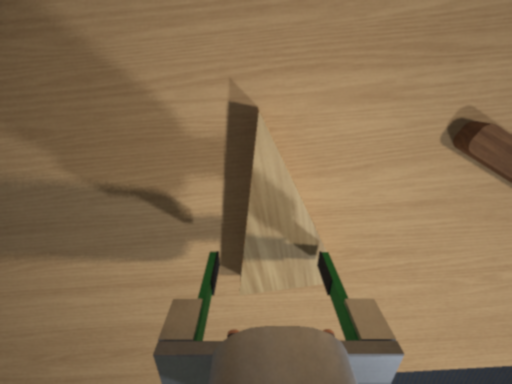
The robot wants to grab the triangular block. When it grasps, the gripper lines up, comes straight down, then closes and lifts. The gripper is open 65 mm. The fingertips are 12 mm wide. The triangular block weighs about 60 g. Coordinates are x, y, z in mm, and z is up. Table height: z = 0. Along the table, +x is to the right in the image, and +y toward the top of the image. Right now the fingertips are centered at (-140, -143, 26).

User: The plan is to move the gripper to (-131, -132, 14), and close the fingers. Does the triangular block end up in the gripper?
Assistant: Yes
